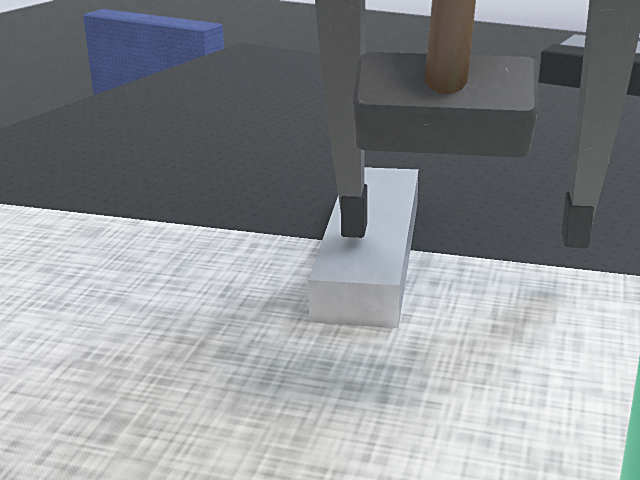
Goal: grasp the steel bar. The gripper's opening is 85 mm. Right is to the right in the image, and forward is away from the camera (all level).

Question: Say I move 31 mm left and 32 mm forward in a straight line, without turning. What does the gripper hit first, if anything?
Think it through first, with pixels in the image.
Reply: Path of the gripper's tip: (462, 234) to (386, 207)
Height above the table: 24 mm to 24 mm
Nothing is in the way.
Answer: Nothing
